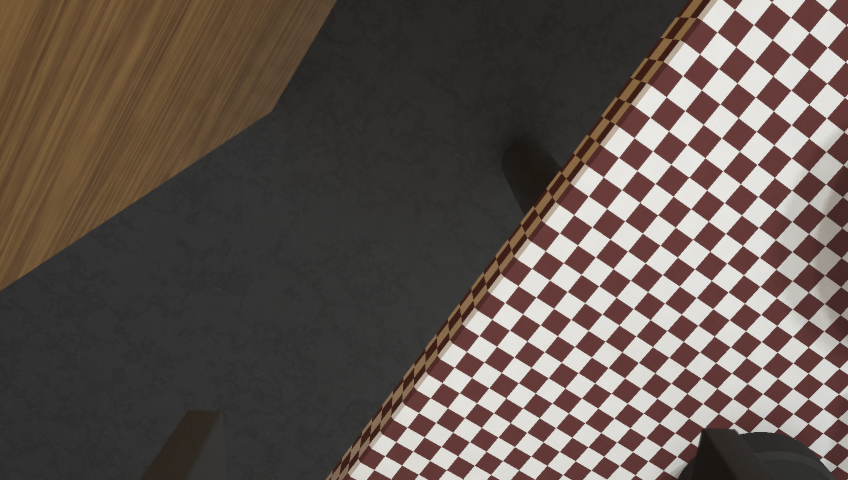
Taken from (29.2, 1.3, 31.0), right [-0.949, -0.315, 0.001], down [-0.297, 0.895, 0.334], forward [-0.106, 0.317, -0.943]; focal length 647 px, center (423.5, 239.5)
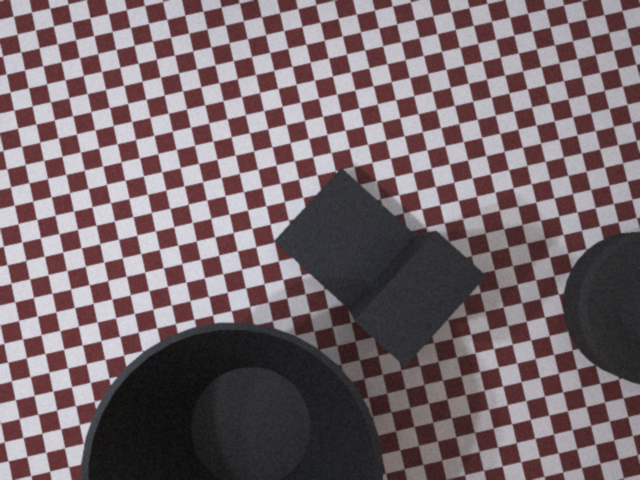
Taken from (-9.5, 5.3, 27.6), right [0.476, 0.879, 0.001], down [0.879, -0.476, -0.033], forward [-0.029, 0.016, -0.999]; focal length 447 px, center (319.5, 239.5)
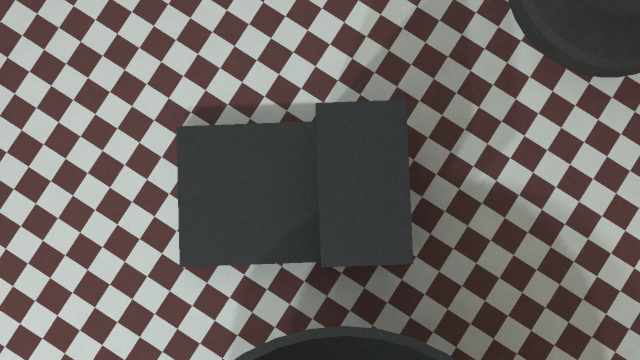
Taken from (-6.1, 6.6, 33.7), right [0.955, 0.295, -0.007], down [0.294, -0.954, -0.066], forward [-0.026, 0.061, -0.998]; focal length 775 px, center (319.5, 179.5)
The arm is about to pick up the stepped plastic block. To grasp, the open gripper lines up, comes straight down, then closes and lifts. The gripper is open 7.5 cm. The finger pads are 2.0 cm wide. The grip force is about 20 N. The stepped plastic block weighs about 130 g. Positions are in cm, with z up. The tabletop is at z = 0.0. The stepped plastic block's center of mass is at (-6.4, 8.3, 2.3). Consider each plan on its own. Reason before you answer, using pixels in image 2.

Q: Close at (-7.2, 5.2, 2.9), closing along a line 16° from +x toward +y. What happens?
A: Open fingertips: (289, 245) and (385, 342)
Their height above the table: 2.9 cm
Way in: a finger hits the stepped plastic block at (409, 339).
Answer: A finger hits the stepped plastic block on the way in.

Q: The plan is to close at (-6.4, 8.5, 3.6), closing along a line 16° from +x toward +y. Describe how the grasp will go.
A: Open fingertips: (350, 228) and (449, 328)
Their height above the table: 3.6 cm
Way in: clear.
The fingers overlap it by 2.2 cm from their tips.
Width at the pads: 3.3 cm
Once gripped, the pads press on it head-on.
Weight: about 130 g
Center of mass: (392, 279), 1.2 cm horizontally from the middle of where it's gripped
The pads can hold that.
Answer: It's held firmly, and lifts cleanly.

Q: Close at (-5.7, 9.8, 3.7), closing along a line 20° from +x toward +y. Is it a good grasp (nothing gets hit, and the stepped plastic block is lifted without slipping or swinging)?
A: Open fingertips: (374, 230) and (480, 324)
Their height above the table: 3.7 cm
Way in: clear.
The fingers overlap it by 2.0 cm from their tips.
Width at the pads: 3.3 cm
Once gripped, the pads press on it head-on.
Weight: about 130 g
Center of mass: (392, 279), 1.7 cm horizontally from the middle of where it's gripped
The pads can hold that.
Answer: Yes

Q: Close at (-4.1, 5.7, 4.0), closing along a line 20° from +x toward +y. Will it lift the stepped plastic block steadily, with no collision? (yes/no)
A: Open fingertips: (320, 295) and (428, 390)
Their height above the table: 4.0 cm
Way in: clear.
The fingers overlap it by 1.7 cm from their tips.
Width at the pads: 3.2 cm
Once gripped, the pads press on it head-on.
Weight: about 130 g
Center of mass: (392, 279), 3.0 cm horizontally from the middle of where it's gripped
The pads can hold that.
Answer: yes

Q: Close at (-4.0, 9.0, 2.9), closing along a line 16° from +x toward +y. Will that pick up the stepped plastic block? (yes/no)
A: Open fingertips: (377, 263) and (473, 361)
Their height above the table: 2.9 cm
Way in: clear.
The fingers overlap it by 2.9 cm from their tips.
Width at the pads: 3.2 cm
Once gripped, the pads press on it head-on.
Weight: about 130 g
Center of mass: (392, 279), 1.2 cm horizontally from the middle of where it's gripped
The pads can hold that.
Answer: yes

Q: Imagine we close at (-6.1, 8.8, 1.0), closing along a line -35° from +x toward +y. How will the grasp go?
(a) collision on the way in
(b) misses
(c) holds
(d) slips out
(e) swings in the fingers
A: Open fingertips: (391, 340) and (404, 214)
Their height above the table: 1.0 cm
Way in: a finger hits the stepped plastic block at (411, 359).
Answer: a

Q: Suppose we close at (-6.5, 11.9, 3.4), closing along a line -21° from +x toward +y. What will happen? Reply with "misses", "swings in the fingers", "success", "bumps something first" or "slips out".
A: Open fingertips: (443, 178) and (462, 315)
Their height above the table: 3.4 cm
Way in: clear.
The fingers overlap it by 2.3 cm from their tips.
They meet a corner or a slope.
That's too steep for friction to hold.
Answer: slips out
